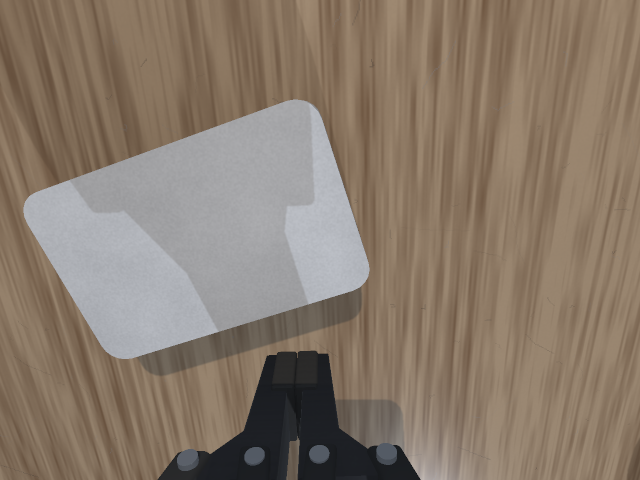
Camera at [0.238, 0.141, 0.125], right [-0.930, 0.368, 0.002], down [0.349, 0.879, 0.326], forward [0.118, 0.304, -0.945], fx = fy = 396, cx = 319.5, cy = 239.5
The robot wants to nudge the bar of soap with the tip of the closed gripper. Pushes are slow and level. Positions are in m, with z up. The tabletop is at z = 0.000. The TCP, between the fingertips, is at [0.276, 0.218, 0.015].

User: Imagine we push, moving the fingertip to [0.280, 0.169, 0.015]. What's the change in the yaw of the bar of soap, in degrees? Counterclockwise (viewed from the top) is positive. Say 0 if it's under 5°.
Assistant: 0

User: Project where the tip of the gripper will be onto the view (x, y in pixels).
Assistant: [222, 252]

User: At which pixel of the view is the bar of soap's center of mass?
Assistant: [212, 230]
